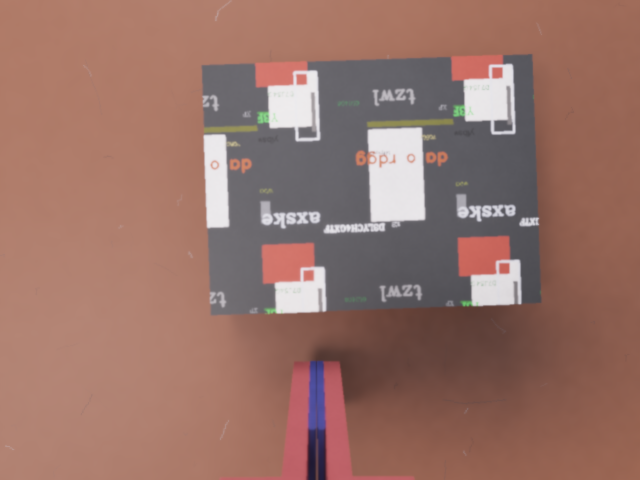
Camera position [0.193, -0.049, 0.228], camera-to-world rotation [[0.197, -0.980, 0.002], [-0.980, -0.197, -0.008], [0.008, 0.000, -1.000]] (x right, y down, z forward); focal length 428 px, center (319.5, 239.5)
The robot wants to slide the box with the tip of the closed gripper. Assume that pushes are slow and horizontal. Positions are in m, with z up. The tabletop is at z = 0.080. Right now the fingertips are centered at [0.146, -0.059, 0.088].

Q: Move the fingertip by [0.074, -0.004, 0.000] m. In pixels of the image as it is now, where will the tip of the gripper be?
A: [372, 169]

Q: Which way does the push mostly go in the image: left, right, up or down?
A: up

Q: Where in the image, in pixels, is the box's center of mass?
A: [367, 189]

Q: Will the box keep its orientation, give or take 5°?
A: Yes.
